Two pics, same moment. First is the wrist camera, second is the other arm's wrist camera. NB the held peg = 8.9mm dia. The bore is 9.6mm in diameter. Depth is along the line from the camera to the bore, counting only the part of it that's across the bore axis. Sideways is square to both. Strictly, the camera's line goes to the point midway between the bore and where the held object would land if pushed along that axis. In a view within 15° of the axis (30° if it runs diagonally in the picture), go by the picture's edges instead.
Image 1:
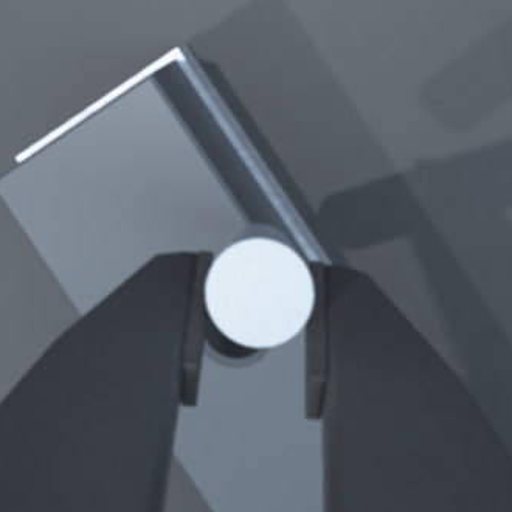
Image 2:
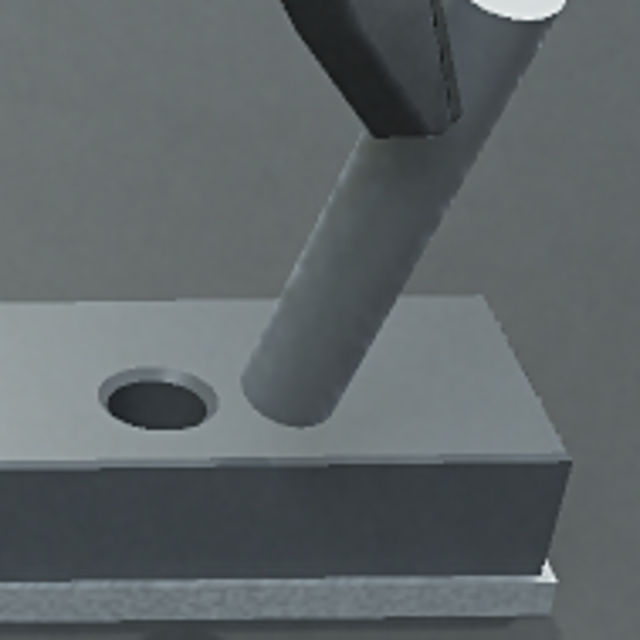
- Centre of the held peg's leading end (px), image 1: (258, 258)
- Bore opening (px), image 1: (232, 330)
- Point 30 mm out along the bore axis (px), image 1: (180, 438)
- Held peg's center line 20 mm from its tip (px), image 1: (259, 269)
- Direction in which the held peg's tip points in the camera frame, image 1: [0.09, 0.09, 0.99]
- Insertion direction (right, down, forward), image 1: [0.26, -0.20, 0.95]
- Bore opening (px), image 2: (158, 398)
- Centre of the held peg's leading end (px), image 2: (288, 389)
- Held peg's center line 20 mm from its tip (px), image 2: (372, 233)
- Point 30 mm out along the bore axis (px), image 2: (197, 110)
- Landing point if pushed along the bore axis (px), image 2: (274, 467)
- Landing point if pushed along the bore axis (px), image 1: (269, 237)

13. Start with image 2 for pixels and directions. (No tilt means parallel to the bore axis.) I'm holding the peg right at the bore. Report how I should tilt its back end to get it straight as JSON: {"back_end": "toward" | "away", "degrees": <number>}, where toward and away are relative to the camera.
{"back_end": "away", "degrees": 15}

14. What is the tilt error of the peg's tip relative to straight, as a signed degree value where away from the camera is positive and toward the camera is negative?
+15°

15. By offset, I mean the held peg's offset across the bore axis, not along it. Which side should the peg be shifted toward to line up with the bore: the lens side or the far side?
the far side

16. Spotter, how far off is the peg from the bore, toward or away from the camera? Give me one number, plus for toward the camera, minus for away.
+10 mm

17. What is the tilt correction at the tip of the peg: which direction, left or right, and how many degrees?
Right, 12°

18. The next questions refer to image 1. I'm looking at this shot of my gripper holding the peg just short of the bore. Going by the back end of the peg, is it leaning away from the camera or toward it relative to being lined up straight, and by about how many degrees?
Toward the camera, 19°

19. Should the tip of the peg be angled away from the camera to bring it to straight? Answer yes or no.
no
